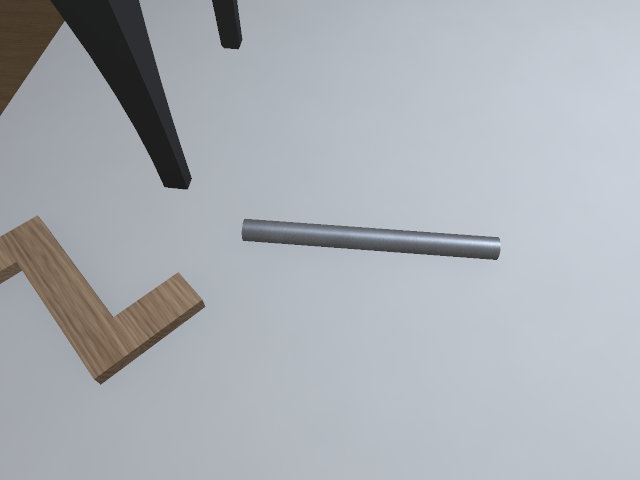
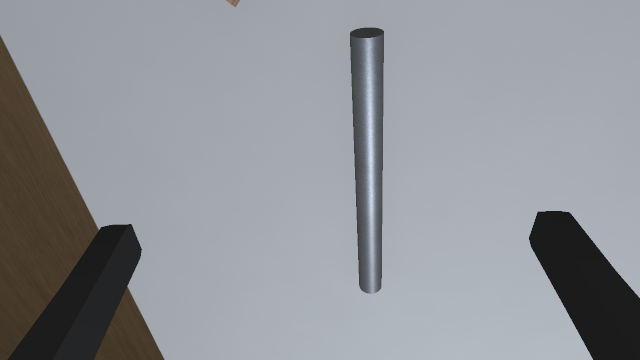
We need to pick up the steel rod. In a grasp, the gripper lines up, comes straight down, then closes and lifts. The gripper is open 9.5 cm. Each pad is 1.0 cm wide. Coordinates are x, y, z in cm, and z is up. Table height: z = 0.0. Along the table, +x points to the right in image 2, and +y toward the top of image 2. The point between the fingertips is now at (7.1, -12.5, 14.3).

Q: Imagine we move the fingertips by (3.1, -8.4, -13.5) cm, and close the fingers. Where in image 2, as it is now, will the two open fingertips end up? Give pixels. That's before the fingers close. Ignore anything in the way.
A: (297, 183) and (453, 178)

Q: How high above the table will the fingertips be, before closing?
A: 0.8 cm

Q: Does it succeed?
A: Yes
